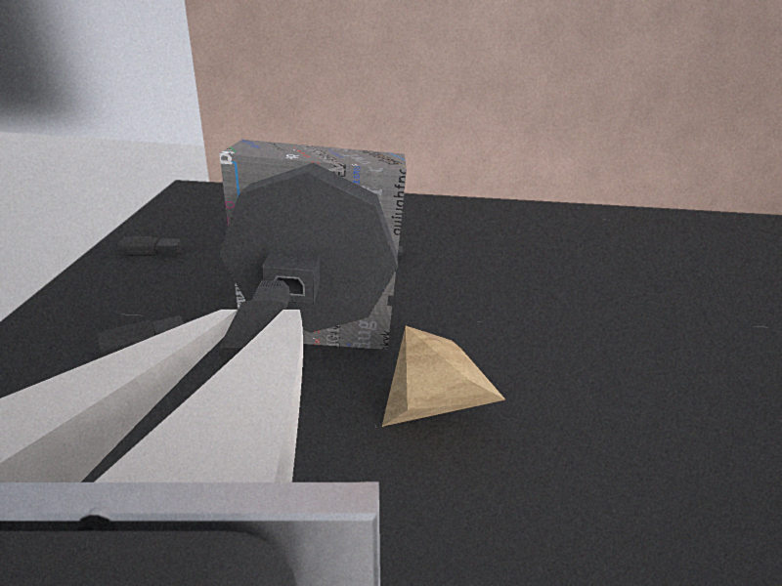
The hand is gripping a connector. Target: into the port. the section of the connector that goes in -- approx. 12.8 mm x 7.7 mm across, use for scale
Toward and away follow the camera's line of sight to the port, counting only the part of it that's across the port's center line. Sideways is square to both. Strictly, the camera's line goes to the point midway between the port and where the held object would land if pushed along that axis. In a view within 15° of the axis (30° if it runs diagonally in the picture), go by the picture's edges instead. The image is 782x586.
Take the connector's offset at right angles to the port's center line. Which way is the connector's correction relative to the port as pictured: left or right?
Right
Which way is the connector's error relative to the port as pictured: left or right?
Left
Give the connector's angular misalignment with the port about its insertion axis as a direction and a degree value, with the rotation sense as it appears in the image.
anticlockwise 5 deg
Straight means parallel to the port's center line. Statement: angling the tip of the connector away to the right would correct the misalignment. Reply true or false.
true
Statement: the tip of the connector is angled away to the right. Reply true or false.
false
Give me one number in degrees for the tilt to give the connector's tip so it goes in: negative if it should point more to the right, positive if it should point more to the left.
-2°
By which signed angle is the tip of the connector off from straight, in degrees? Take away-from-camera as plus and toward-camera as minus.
-4°
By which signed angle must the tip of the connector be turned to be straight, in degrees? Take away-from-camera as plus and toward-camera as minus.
+4°
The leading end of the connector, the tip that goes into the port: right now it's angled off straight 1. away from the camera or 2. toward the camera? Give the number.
2
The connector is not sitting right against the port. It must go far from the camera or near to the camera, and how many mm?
Far from the camera, by 4.6 mm.
